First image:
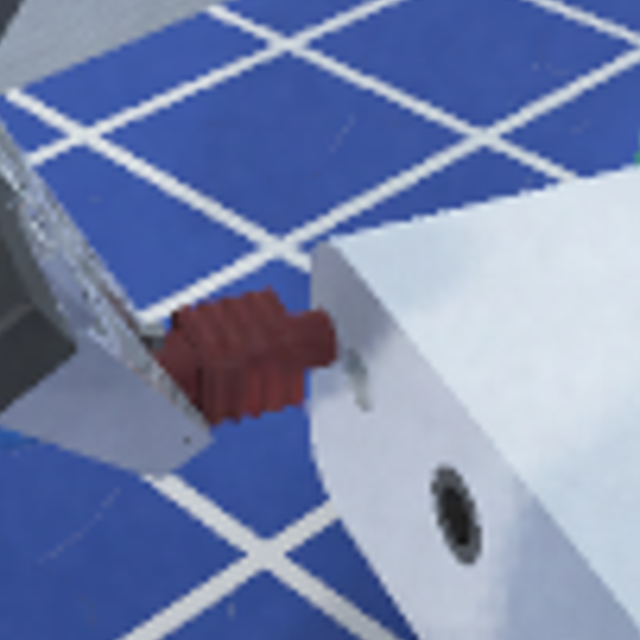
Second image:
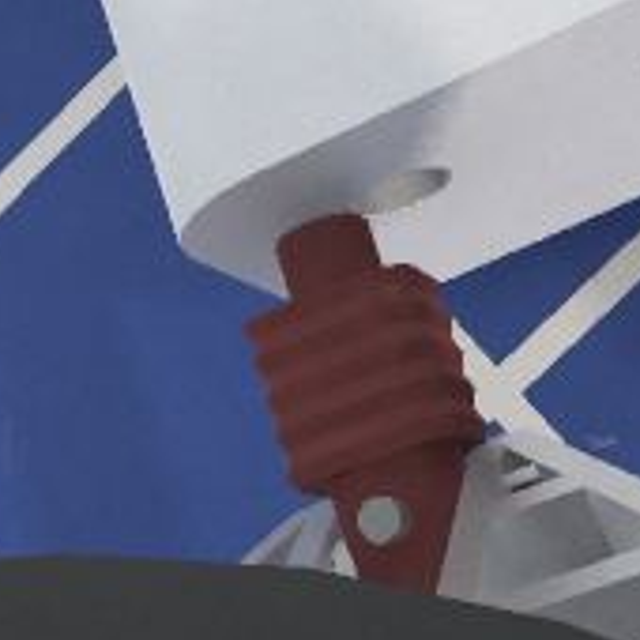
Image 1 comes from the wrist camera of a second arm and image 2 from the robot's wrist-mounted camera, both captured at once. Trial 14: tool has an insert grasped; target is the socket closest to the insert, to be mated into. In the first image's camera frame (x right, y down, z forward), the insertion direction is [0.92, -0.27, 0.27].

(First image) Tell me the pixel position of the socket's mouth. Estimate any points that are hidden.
(358, 380)
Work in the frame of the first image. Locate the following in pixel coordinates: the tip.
(328, 336)
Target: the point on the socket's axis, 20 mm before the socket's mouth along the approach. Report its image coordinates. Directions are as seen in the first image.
(198, 422)
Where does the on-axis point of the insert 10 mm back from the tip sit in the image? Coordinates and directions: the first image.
(249, 354)
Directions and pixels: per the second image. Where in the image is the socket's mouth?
(401, 192)
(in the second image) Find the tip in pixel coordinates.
(321, 233)
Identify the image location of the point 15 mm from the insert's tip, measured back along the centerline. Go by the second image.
(383, 432)
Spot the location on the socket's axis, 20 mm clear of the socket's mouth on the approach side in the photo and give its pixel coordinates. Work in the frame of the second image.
(496, 451)
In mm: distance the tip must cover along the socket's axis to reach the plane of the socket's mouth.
1.3 mm
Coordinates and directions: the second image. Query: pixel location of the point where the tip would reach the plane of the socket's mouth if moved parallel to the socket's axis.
(315, 216)
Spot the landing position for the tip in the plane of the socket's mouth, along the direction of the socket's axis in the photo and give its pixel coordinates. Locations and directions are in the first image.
(338, 333)
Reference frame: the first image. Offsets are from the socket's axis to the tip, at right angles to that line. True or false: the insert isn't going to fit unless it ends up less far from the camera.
True
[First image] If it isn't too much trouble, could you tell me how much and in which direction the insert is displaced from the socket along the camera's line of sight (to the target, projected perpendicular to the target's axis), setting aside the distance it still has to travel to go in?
2.7 mm away from the camera
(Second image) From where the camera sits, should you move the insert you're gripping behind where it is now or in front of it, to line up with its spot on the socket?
Behind
